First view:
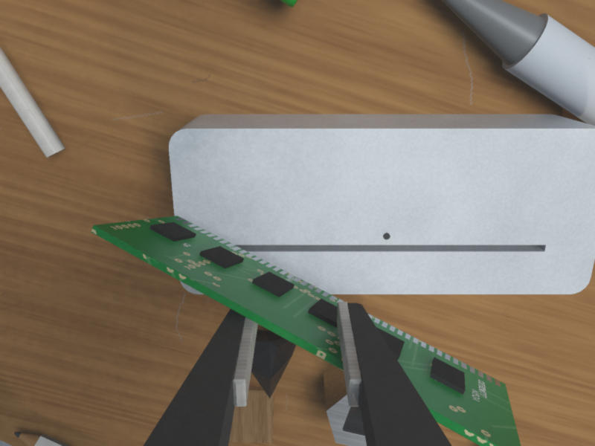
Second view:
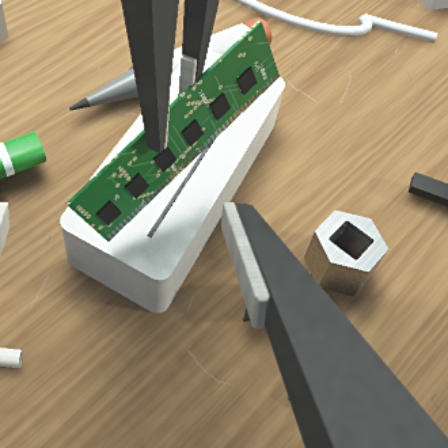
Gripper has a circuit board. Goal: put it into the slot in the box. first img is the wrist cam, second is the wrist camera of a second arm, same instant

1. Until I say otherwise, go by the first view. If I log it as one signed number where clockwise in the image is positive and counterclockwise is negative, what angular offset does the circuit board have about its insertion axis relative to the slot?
21.6°

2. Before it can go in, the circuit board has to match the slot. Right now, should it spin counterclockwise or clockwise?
counterclockwise

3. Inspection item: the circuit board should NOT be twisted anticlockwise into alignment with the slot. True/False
False

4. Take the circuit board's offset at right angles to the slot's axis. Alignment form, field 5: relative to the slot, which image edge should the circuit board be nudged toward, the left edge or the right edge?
Right edge

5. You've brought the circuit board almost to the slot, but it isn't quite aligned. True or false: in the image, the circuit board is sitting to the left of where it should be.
True

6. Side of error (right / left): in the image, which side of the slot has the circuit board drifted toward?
Left

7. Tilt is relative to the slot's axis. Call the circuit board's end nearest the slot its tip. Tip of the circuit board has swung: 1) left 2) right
2

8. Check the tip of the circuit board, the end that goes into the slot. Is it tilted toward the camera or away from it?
Away from it

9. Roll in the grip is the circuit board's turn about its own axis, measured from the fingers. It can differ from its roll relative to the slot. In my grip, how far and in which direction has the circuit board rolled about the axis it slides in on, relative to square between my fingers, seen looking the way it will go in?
23.9° clockwise
